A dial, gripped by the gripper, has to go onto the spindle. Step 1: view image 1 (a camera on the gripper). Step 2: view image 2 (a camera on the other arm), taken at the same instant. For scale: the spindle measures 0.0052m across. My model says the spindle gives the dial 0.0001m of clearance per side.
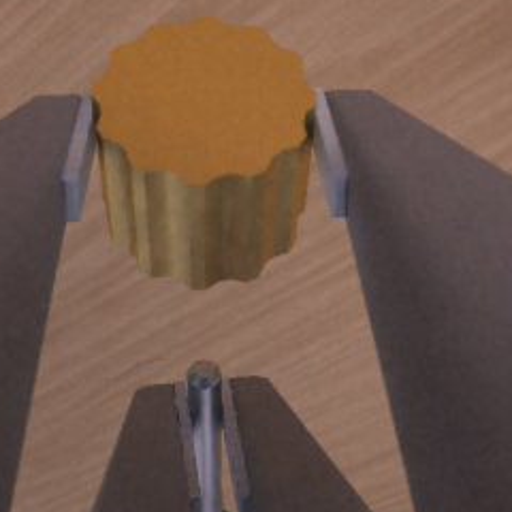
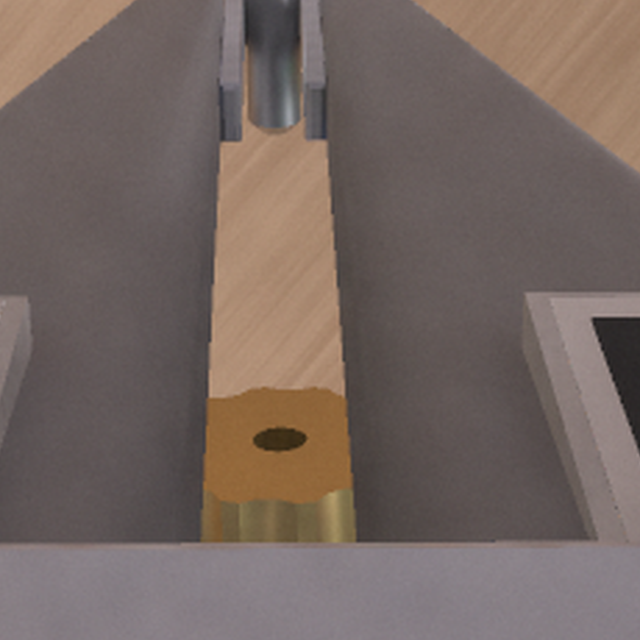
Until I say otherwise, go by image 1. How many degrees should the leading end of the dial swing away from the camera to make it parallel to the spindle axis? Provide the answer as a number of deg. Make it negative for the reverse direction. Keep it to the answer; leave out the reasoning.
-10.1
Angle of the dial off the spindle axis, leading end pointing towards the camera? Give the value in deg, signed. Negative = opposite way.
-10.1
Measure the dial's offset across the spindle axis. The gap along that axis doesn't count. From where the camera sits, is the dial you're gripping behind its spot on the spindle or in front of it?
Behind
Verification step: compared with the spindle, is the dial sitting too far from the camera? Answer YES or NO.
YES
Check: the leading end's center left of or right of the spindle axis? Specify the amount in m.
Right, 0.0005 m
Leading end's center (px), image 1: (203, 200)
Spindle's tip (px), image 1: (204, 369)
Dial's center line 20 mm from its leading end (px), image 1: (203, 98)
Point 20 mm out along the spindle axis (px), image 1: (201, 275)
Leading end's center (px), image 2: (279, 439)
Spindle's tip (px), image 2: (275, 129)
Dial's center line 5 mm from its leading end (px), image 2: (281, 489)
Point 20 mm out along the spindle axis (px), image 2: (282, 325)
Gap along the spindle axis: 0.0328 m
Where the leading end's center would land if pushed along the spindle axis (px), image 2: (269, 125)
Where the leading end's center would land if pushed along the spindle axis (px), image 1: (207, 362)
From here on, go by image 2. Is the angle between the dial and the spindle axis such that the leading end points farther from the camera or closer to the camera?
Farther
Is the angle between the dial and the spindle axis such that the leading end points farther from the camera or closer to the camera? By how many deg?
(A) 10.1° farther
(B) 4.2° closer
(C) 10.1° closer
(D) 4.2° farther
A
